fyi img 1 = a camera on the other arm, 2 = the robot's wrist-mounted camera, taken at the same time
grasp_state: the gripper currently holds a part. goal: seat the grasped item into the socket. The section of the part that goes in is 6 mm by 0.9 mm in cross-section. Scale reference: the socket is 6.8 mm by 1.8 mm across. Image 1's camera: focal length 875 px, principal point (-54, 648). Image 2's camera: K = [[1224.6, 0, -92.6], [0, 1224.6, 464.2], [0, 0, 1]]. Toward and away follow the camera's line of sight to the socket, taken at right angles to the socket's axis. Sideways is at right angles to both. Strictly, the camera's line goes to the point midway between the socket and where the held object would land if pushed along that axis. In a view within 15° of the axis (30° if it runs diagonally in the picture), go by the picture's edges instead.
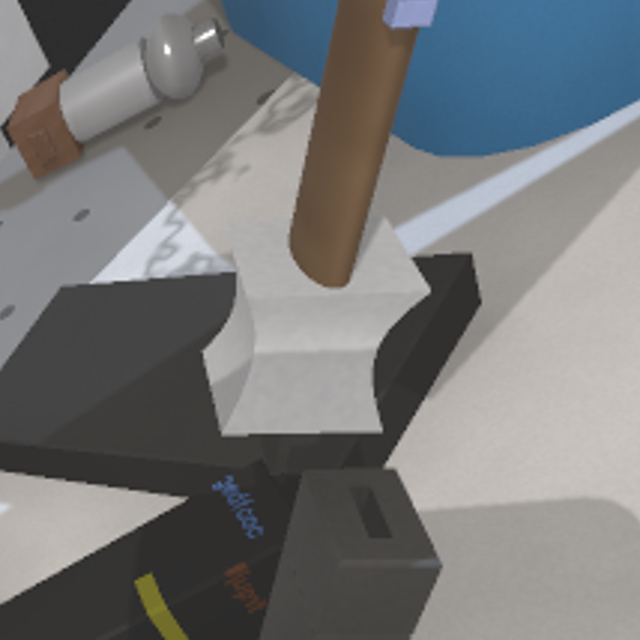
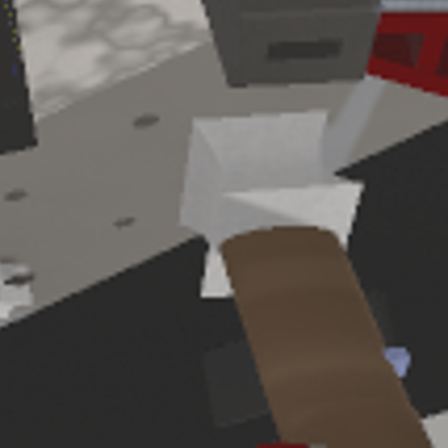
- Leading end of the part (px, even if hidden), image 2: (234, 127)
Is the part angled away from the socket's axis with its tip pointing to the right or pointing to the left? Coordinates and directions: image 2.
Left
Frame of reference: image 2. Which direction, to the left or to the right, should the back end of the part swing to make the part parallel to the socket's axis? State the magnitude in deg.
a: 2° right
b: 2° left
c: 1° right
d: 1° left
b
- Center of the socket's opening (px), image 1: (369, 511)
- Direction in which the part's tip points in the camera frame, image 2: [-0.05, -0.76, 0.65]
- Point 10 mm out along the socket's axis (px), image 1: (407, 400)
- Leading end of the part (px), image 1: (269, 459)
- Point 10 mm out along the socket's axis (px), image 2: (329, 111)
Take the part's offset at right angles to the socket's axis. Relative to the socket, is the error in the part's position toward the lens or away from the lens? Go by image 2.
Away from the lens
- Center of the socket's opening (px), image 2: (304, 50)
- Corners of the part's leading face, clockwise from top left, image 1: (260, 444), (269, 444), (278, 476), (269, 476)
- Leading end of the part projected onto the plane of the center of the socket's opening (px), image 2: (232, 119)
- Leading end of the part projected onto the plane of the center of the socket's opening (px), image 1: (266, 472)
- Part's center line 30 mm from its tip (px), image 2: (315, 341)
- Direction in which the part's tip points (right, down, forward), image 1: [0.08, 0.67, 0.74]
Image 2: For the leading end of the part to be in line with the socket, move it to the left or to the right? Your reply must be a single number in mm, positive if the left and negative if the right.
-8.1
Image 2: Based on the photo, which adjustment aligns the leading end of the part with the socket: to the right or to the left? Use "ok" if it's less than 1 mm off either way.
Right
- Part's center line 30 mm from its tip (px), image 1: (369, 46)
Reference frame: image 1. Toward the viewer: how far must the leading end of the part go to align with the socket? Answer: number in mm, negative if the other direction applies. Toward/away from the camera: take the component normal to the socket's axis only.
2.8
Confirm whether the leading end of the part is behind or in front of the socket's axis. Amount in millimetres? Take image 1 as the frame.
Behind, 2.8 mm
